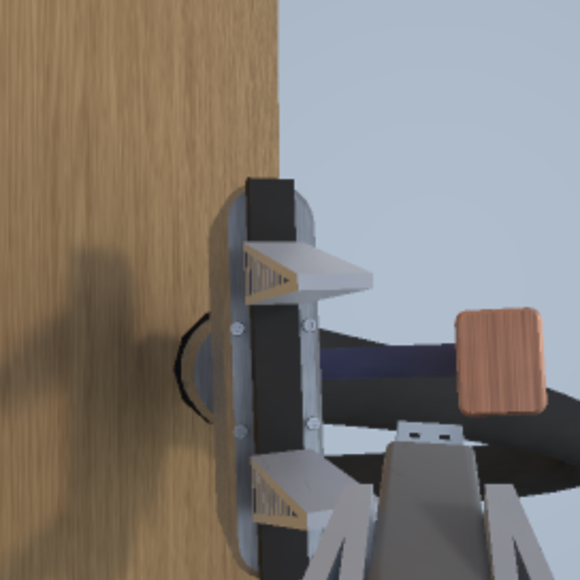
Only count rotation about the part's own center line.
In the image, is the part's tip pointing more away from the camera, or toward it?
Away
